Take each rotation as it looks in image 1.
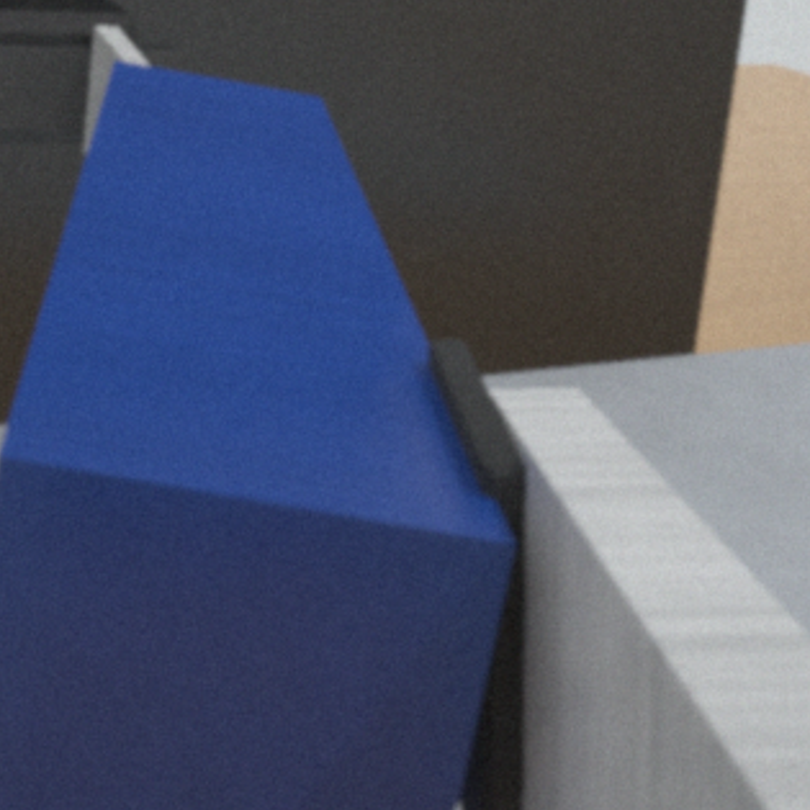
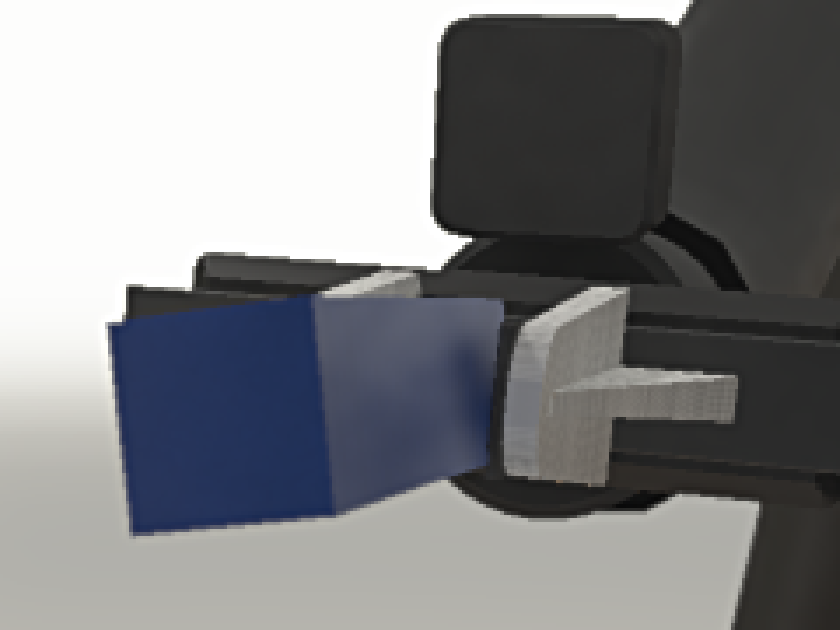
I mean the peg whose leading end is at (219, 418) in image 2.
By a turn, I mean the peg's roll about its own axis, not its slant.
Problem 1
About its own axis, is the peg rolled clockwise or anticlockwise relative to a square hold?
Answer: clockwise
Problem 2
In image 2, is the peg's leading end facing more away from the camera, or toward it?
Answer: toward
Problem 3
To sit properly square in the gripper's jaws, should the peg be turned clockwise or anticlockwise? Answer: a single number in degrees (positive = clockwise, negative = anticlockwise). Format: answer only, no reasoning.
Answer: -11.6
